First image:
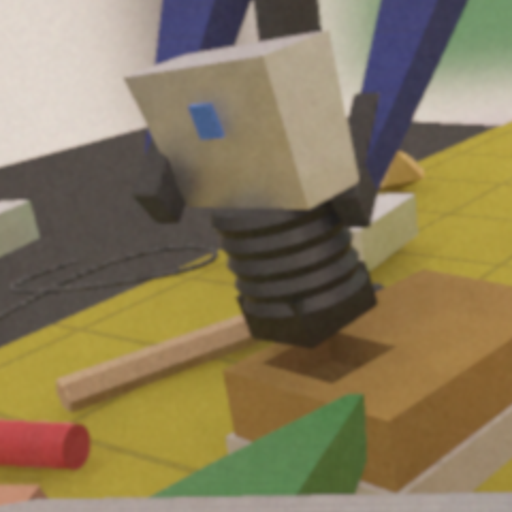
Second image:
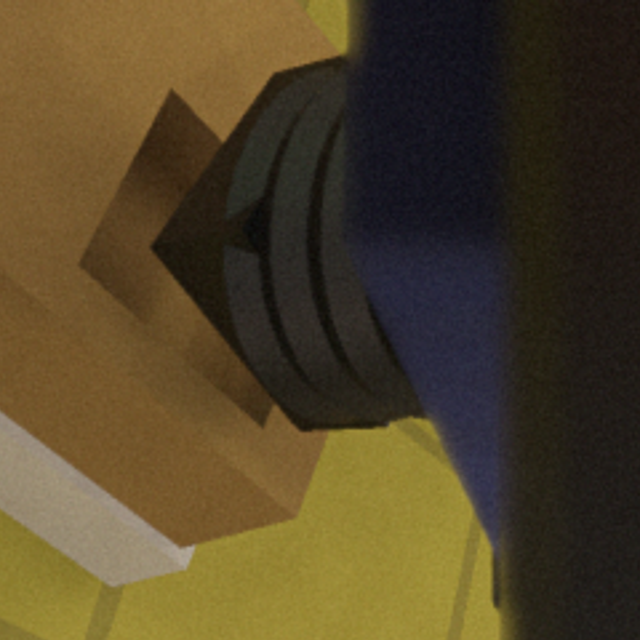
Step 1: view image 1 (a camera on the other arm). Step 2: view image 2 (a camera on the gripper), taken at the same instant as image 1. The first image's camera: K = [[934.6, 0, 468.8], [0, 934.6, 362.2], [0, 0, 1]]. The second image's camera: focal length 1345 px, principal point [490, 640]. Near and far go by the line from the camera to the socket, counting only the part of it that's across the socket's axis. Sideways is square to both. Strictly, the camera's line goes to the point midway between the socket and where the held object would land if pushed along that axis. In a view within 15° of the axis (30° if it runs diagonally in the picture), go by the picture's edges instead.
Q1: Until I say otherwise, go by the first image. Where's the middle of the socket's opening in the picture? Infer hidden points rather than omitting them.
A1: [329, 354]

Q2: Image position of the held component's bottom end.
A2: [315, 323]

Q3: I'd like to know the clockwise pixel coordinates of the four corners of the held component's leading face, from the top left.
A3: [255, 339], [318, 300], [376, 306], [312, 349]

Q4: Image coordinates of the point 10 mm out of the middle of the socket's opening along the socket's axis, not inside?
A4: [324, 319]

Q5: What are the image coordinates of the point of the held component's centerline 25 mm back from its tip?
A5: [283, 232]

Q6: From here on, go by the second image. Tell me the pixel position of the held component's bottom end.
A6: [278, 257]

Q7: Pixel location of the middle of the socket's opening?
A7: [218, 260]

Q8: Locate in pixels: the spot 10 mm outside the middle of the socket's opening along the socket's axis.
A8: [284, 230]

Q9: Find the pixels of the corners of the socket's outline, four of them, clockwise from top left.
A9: [171, 87], [333, 257], [263, 429], [77, 264]

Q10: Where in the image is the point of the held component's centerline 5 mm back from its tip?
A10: [316, 251]

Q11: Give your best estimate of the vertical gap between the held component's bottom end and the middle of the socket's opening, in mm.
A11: 8.9

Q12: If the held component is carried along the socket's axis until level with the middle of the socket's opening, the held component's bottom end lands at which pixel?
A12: [219, 283]

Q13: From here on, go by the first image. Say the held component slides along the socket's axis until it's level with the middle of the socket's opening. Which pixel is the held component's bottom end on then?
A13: [320, 354]

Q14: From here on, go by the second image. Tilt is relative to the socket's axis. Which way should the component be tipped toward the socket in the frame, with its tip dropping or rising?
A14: dropping

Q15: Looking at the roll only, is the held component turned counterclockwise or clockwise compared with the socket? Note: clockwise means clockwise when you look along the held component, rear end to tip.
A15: Clockwise

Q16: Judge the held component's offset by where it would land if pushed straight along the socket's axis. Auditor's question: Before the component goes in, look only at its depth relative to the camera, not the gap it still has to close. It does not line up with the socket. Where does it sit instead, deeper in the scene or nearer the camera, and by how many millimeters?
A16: Nearer the camera, 1.3 mm

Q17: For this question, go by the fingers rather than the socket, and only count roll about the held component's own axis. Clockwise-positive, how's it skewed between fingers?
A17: +26°

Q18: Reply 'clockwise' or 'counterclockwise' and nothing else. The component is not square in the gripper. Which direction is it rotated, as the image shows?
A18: clockwise

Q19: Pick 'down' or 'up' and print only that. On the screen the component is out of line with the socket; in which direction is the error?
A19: down

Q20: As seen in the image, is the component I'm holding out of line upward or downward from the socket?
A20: downward
